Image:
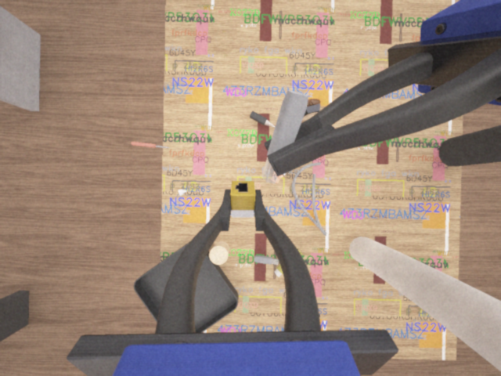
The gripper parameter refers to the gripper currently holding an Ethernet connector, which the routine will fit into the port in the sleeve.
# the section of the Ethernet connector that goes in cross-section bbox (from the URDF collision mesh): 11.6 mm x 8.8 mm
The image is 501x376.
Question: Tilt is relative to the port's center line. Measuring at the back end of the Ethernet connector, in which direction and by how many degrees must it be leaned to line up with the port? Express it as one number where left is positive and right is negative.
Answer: +10°

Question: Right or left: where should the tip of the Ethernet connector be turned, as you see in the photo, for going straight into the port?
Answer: right

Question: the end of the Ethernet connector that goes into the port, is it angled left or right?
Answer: left

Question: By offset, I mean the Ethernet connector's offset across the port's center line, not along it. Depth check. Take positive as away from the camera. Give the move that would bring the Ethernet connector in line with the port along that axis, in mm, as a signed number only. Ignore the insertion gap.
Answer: +7

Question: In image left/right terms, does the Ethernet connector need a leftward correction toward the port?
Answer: Yes

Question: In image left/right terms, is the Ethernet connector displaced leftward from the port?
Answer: No
